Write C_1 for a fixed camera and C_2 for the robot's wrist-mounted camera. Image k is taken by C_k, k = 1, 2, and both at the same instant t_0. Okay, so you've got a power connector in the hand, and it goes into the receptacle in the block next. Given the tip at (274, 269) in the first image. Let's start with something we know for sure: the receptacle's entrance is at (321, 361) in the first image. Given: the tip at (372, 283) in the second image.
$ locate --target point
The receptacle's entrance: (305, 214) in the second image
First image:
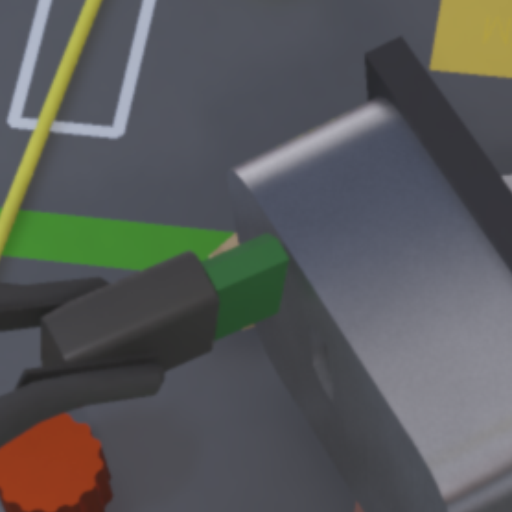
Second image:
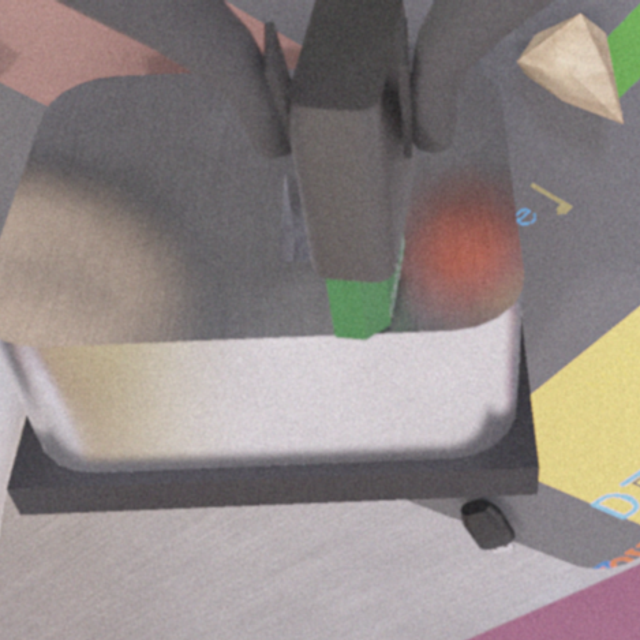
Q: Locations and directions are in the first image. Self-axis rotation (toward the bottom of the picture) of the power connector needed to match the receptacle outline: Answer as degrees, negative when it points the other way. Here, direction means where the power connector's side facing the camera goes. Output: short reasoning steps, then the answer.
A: Across its tip, its midline runs from (264, 251) to (284, 286)
Matched to the receptacle, that would run from (264, 253) to (284, 284)
So it's rolled about 9° toward the bottom of the picture
=> -9
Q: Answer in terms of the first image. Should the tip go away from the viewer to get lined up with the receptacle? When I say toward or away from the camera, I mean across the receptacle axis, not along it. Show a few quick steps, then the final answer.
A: The first image: tip at (274, 269), receptacle at (321, 361)
The second image: tip at (372, 283), receptacle at (305, 214)
Let g be the gap along the axis, d the offset away from the first image's camera, and s the offset downward in the first image
s ≈ -19.7 mm
In the first image it looks -0.1 mm out along the axis: 0.98 g + 0.19 d = -0.1
In the second image it looks 8.9 mm across the axis (right is positive): 0.6 d - 0.8 s = 8.9
Solving: g = 2.1 mm, d = -11.4 mm
=> Yes
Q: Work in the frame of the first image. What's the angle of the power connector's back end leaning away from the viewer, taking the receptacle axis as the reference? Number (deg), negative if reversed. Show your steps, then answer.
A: If it were straight, the power connector would be seen about 79° from end-on
It's seen about 74° from end-on
Its back end leans 79 - 74 = 5° toward the viewer, so its tip points away from the viewer
=> -5
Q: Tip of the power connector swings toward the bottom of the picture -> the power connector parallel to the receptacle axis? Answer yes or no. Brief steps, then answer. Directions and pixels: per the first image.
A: Tip at (274, 269)
30 mm back along its center line: (132, 331)
If it were straight, that would be at (133, 339)
The difference has a component of 7.2 px toward the top of the picture
At about 5.42 px/mm, that's 7.2 / 5.42 = 1.3 mm
Its back end leans asin(1.3 / 30) = 2° that way, so its tip points toward the bottom of the picture
=> No
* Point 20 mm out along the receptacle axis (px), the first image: (230, 407)
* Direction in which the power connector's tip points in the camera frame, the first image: [0.87, -0.41, 0.28]
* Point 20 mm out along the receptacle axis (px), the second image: (291, 117)
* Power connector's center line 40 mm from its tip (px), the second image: (351, 82)
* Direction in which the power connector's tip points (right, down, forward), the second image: [0.02, 0.59, 0.81]
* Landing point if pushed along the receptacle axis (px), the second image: (373, 293)
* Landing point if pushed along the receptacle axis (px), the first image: (285, 263)
